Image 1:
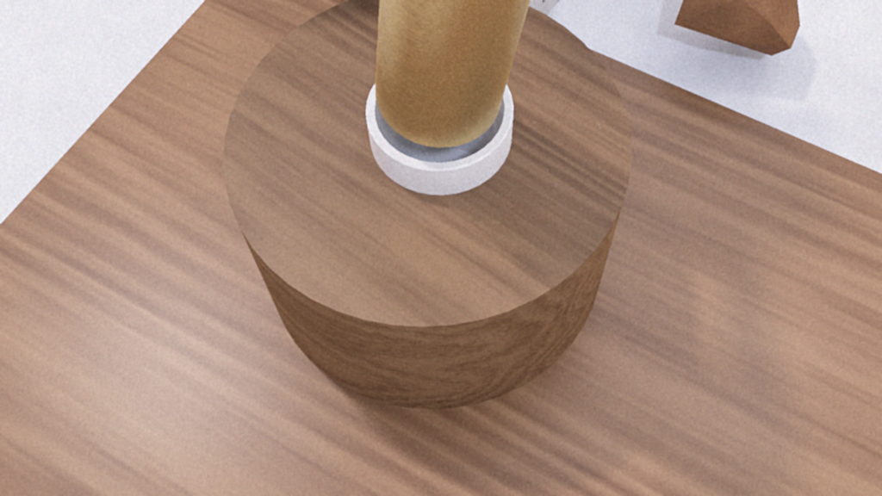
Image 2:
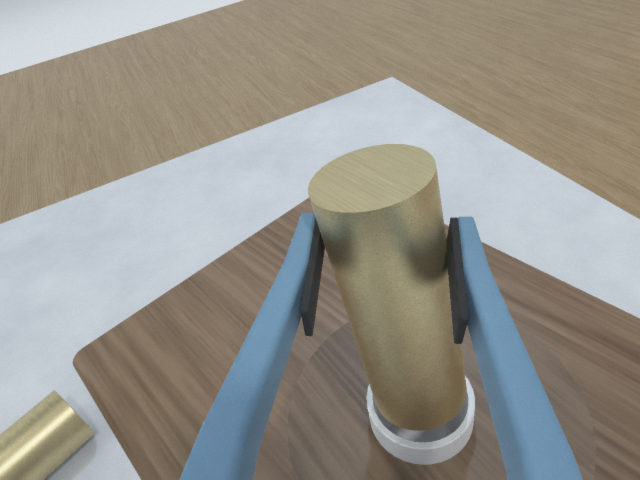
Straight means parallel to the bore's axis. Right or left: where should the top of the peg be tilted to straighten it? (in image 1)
left
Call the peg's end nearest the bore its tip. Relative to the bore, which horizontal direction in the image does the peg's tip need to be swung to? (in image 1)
Right
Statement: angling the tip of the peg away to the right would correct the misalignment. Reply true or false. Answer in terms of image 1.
true
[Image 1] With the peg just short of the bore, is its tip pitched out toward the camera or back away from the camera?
Back away from the camera
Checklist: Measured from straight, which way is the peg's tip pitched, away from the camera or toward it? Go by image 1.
The tip is pitched 4.2° away from the camera.
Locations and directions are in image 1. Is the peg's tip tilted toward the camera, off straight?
No.
